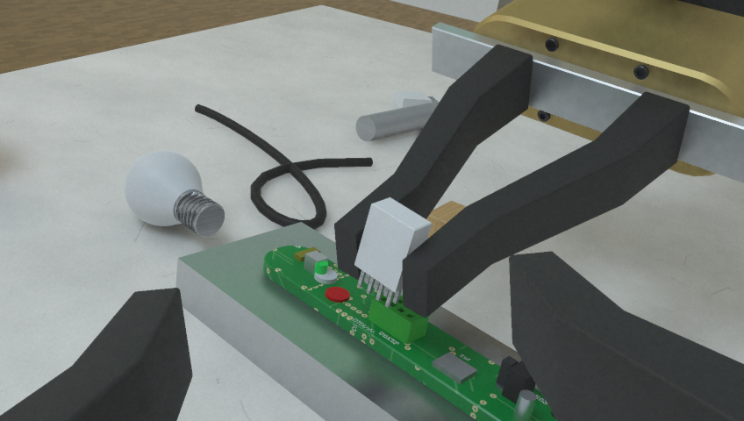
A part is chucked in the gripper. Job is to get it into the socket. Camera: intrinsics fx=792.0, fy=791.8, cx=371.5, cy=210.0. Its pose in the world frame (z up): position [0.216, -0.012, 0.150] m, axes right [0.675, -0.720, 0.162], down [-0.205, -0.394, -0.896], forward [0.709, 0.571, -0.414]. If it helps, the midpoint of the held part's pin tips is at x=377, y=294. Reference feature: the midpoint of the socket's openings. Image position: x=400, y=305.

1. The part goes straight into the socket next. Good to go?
Not yet. Tilt the part's upper end 5° left and 3° to the far side, pivoting on its tip. Turn it 4° clockwise, as seen from its upper end. Move the part 7 mm right and 10 mm to the far side. Then slide it straight in.
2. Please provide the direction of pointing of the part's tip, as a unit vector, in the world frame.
[-0.01, 0.10, -0.99]
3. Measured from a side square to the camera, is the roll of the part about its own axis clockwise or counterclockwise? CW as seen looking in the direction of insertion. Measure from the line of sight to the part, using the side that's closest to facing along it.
clockwise
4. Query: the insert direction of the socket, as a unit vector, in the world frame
[0.00, 0.00, -1.00]
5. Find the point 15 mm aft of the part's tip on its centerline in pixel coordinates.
x=390, y=249
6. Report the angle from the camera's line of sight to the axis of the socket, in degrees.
59
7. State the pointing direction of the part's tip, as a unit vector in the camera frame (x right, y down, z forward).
[-0.24, 0.85, 0.46]
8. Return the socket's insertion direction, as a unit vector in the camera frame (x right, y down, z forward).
[-0.16, 0.90, 0.41]
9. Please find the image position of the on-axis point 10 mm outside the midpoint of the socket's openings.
x=407, y=276
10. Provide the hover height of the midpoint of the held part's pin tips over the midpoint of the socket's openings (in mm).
8
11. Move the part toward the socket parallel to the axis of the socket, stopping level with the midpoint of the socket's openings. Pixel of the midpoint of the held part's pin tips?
x=372, y=317
